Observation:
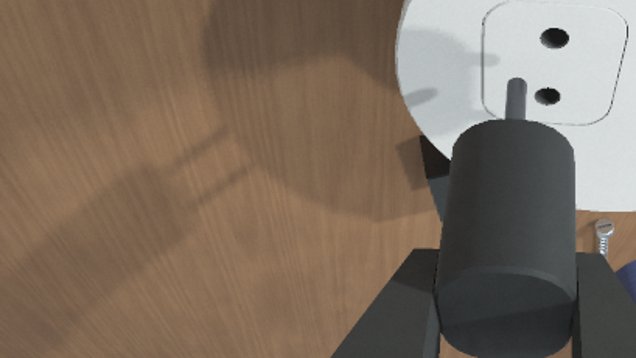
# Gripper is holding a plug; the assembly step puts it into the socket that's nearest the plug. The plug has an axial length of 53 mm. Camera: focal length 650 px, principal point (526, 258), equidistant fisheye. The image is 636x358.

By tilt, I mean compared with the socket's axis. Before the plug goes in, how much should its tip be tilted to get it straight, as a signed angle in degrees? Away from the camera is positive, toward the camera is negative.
-4°

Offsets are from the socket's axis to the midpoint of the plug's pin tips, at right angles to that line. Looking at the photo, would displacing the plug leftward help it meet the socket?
No

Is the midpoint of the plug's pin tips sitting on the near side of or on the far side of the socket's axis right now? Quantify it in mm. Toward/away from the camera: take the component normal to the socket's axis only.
6.8 mm to the far side

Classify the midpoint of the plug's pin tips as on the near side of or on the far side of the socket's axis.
far side

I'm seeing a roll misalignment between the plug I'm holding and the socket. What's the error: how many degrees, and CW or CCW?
2° CCW

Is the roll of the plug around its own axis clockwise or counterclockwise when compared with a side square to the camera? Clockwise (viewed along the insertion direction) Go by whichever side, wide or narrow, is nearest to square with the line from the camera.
counterclockwise

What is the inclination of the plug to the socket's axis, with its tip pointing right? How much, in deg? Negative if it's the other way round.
0

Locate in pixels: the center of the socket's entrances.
(550, 68)

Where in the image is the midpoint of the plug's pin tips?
(516, 113)

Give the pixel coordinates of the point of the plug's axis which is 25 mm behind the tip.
(511, 199)

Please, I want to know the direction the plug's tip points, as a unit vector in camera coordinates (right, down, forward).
[0.03, -0.84, 0.54]

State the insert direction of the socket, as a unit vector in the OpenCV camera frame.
[0.02, -0.88, 0.48]

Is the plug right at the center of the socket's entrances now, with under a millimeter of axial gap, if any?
no

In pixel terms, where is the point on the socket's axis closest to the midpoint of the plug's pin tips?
(550, 94)

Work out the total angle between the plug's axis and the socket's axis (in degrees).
4
